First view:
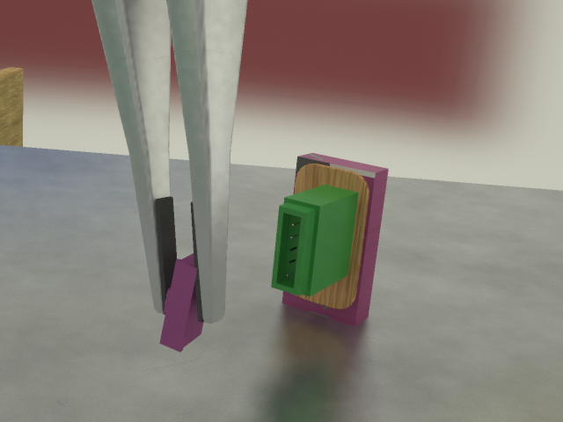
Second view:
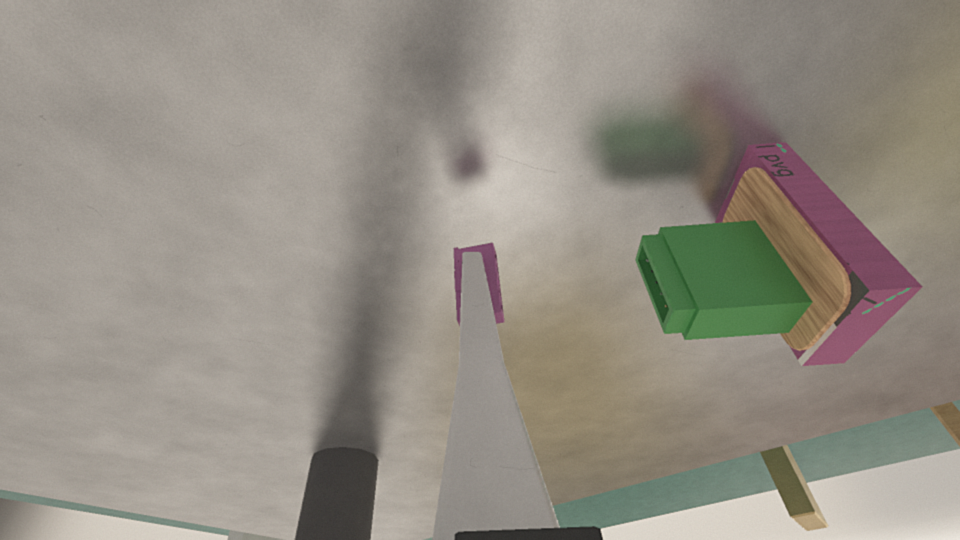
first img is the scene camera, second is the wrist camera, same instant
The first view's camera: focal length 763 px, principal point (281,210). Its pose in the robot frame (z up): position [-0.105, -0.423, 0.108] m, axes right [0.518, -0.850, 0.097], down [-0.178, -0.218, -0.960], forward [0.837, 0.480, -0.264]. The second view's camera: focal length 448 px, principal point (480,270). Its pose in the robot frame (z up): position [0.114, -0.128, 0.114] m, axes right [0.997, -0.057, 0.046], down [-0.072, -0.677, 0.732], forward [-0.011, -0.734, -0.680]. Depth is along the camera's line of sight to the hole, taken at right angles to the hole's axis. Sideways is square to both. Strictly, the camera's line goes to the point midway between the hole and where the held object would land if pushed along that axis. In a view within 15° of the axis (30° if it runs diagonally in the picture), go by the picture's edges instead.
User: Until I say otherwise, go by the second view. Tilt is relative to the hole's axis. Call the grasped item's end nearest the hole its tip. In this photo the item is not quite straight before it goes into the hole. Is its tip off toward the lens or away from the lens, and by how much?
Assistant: Toward the lens, 7°
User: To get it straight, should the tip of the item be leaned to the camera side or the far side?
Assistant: Lean it 7° to the far side.
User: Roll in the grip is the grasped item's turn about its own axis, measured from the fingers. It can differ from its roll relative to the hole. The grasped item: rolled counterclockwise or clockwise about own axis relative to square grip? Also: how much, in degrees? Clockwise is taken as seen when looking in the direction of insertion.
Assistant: Clockwise, 19°
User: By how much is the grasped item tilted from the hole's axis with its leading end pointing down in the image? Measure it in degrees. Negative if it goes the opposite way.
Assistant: -6
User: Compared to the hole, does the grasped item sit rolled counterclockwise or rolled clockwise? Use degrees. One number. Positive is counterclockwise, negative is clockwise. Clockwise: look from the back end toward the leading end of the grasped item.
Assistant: -8
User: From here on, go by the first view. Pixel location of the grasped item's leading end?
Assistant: (200,292)
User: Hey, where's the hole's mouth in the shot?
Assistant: (288,251)
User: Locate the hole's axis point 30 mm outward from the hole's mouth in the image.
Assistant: (251,267)
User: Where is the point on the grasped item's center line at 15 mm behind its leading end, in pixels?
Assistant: (180,305)
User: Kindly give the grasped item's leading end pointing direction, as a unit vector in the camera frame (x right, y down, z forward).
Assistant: [0.38, -0.21, 0.90]
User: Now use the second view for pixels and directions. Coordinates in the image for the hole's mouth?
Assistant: (652,282)
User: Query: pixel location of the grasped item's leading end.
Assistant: (498,280)
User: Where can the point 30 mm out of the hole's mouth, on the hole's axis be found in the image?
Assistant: (576,287)
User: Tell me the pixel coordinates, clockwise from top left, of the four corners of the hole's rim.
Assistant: (642,244), (669,309), (663,324), (637,260)
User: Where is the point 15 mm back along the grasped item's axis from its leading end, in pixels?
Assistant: (462,287)
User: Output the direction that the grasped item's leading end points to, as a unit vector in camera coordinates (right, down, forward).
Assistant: [0.98, -0.18, -0.13]
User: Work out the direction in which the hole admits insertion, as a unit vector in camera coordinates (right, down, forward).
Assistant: [1.00, -0.07, -0.01]
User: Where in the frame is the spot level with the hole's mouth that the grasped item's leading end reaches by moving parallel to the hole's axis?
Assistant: (651,270)
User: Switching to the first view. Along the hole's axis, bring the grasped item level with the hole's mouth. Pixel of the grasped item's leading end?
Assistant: (281,256)
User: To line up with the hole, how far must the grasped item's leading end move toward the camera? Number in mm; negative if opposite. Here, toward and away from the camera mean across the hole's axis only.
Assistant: 5
